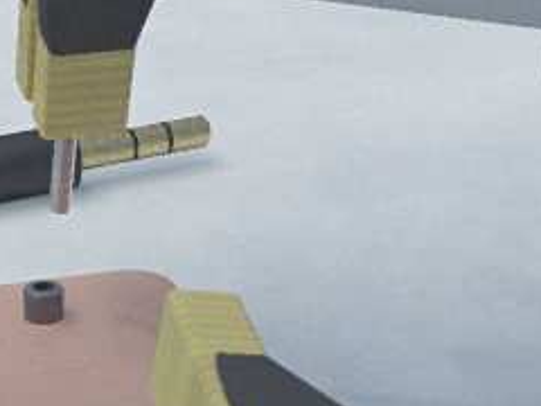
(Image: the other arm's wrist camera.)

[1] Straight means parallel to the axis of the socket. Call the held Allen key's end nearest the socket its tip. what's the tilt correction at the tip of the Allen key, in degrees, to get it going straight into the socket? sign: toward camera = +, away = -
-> +12°

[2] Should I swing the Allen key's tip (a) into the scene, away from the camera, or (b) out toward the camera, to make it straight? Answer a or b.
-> b

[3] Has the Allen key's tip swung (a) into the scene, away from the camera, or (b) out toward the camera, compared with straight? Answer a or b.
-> a

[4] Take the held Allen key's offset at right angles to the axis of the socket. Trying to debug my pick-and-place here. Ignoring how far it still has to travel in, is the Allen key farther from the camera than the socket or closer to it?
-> Farther

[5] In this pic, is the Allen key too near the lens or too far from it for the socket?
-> Too far

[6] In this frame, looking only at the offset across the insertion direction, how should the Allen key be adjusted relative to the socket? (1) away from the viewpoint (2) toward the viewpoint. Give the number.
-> 2

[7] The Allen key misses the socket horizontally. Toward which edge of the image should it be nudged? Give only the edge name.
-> left

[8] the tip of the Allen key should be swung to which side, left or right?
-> right

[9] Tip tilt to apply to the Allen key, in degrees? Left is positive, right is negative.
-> -4°

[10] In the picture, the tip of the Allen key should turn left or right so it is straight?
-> right
